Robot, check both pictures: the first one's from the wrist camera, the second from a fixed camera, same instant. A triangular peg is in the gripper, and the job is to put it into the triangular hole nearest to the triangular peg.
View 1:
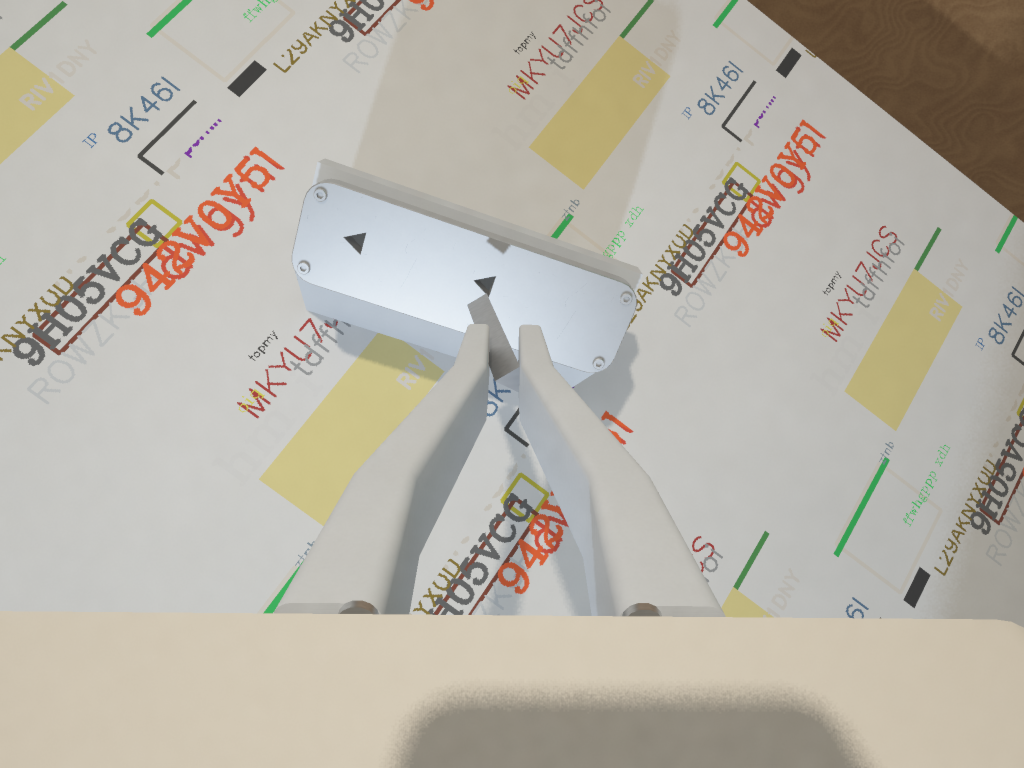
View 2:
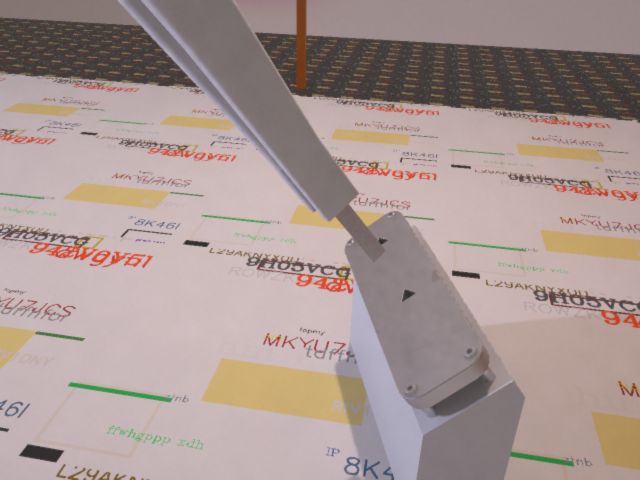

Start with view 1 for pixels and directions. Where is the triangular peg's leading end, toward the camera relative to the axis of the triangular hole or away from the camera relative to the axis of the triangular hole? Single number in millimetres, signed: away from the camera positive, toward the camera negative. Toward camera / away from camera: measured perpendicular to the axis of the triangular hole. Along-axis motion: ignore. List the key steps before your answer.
View 1: tip at (480, 304), triangular hole at (486, 284)
View 2: tip at (377, 254), triangular hole at (407, 294)
Let g be the gap along the axis, d the offset away from view 1's camera, and s the offset to the right in view 1
s ≈ -1.4 mm
In view 1 it looks 6.8 mm out along the axis: 0.27 g + 0.96 d + 0.01 s = 6.8
In view 2 it looks 22.3 mm out along the axis: 0.78 g - 0.05 d - 0.62 s = 22.3
Solving: g = 27.4 mm, d = -0.6 mm
Final answer: -0.6
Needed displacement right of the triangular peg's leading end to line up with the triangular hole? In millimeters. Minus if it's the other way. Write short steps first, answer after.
Tip at (480, 304), triangular hole at (486, 284)
Gap along the axis ≈ 27.4 mm
Pushed straight in, it lands at (482, 282)
Its miss has a component of 3.7 px left
Scale that way ≈ 2.67 px/mm
Offset = 3.7 / 2.67 = 1.4 mm
Final answer: +1.4
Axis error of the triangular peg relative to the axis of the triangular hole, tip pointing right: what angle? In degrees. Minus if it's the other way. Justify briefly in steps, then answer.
Tip at (480, 304)
50 mm back along its center line: (505, 365)
If it were straight, that would be at (473, 358)
The difference has a component of 32.4 px right
At about 3.63 px/mm, that's 32.4 / 3.63 = 8.9 mm
Its back end leans asin(8.9 / 50) = 10° that way, so its tip points left
Final answer: -10
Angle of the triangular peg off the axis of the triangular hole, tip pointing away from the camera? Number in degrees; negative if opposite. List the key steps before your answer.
Tip at (480, 304)
50 mm back along its center line: (505, 365)
If it were straight, that would be at (473, 358)
The difference has a component of 4.2 px away from the camera
At about 3.37 px/mm, that's 4.2 / 3.37 = 1.2 mm
Its back end leans asin(1.2 / 50) = 1° that way, so its tip points toward the camera
Final answer: -1
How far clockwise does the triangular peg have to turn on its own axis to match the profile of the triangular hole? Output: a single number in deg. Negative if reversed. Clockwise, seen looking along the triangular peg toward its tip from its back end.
+18
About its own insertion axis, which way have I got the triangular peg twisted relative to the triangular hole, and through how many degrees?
Counterclockwise, through 18 degrees.
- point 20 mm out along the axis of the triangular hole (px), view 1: (484, 300)
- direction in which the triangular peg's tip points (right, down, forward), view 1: [-0.18, -0.44, 0.88]
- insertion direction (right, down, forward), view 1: [-0.01, -0.41, 0.91]
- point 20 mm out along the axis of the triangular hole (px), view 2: (385, 267)
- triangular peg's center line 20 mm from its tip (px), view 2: (355, 228)
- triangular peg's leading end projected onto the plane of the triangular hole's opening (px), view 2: (407, 292)
